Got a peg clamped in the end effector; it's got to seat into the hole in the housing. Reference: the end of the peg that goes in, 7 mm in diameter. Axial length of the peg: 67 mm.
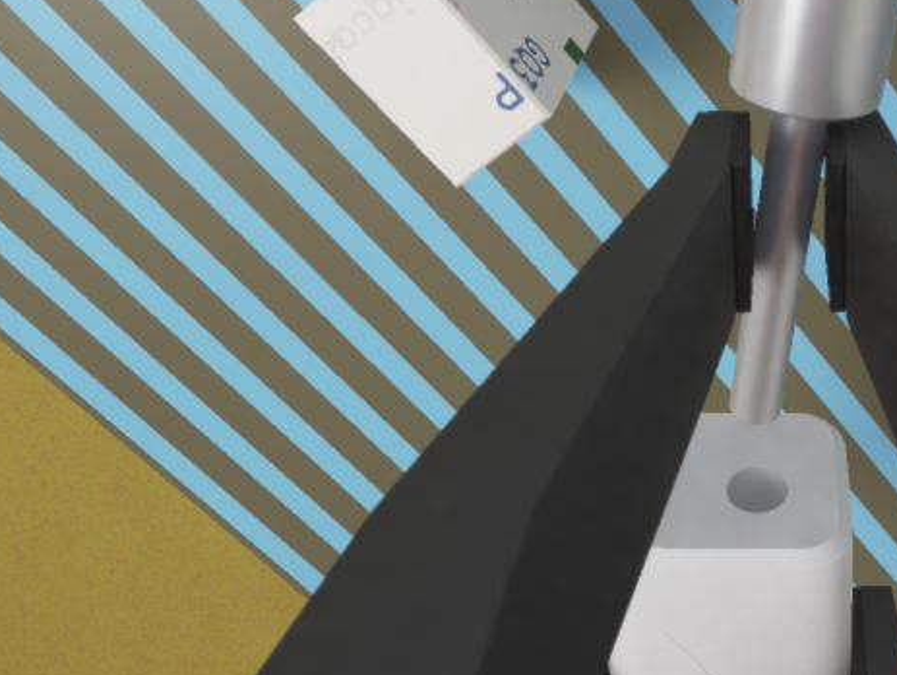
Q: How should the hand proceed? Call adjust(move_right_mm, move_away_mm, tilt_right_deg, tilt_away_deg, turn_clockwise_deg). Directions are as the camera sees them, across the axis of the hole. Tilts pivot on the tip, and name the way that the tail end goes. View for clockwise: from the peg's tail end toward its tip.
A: adjust(-0.1, -2.3, -9, 1, 0)
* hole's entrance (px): (757, 489)
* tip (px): (754, 406)
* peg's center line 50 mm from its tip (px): (809, 61)
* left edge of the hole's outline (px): (726, 490)
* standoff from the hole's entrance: 12.2 mm
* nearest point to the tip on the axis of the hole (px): (754, 418)
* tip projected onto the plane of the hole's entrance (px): (757, 477)
